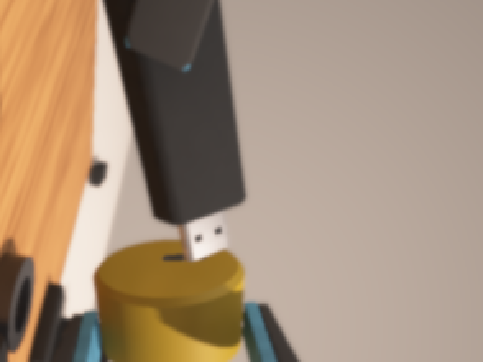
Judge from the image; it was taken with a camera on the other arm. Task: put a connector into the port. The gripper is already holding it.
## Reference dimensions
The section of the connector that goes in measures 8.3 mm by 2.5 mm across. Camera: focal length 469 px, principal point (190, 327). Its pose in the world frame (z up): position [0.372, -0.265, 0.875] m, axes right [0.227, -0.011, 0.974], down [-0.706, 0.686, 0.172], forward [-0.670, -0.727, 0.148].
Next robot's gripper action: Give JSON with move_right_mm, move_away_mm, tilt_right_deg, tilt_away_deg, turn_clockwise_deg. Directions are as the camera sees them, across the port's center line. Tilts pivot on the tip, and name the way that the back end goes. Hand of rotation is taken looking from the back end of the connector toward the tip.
{"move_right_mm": -4.1, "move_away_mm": 13.7, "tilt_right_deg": 9, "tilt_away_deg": -2, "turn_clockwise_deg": 26}
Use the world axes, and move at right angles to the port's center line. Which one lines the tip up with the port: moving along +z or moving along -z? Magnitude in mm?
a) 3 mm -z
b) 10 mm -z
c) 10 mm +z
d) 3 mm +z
a
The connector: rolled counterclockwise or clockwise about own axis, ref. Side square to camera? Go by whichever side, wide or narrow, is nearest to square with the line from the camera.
counterclockwise
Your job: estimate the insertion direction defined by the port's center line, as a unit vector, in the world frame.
[-0.95, 0.20, 0.25]
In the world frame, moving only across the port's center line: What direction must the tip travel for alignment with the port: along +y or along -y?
-y
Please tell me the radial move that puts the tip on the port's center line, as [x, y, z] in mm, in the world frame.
[-3.7, -13.4, -3.5]
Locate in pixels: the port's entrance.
(184, 257)
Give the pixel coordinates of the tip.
(208, 252)
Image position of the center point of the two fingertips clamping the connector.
(155, 56)
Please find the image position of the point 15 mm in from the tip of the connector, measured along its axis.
(190, 156)
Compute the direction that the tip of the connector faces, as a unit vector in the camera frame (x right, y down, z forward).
[0.19, 0.85, 0.48]
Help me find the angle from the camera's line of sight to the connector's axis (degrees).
69
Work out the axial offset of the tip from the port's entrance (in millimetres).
7
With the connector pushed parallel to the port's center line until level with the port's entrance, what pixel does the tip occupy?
(208, 289)
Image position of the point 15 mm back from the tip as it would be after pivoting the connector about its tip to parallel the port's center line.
(207, 155)
